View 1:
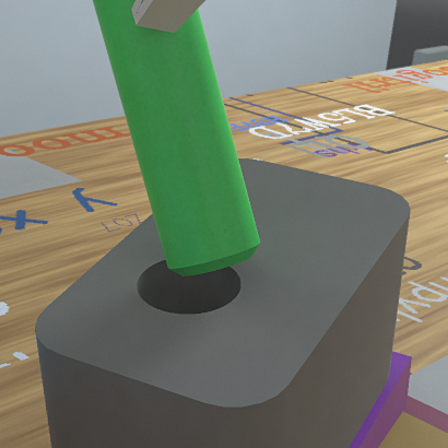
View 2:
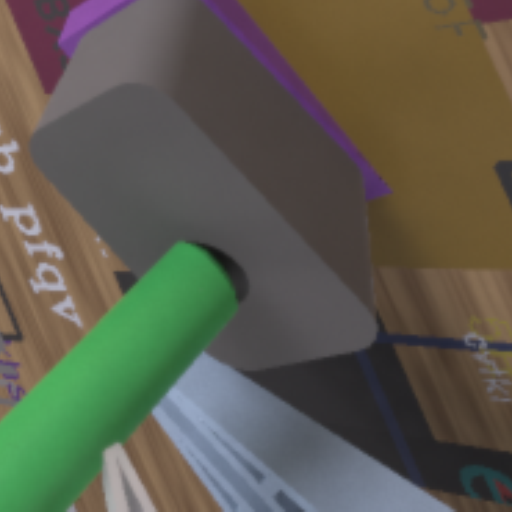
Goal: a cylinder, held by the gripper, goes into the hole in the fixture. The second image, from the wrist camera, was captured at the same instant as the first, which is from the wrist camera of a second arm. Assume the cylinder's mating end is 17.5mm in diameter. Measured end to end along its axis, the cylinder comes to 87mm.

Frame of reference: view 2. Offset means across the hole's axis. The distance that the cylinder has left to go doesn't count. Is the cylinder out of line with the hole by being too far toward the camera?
Yes

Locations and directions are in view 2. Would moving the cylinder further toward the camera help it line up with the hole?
No

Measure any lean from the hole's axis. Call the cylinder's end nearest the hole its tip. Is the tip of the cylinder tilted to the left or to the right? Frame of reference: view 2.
The tip is tilted to the right.

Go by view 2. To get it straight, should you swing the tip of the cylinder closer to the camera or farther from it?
farther

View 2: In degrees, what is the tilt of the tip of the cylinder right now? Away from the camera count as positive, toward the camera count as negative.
-9°

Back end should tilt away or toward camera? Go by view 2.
toward
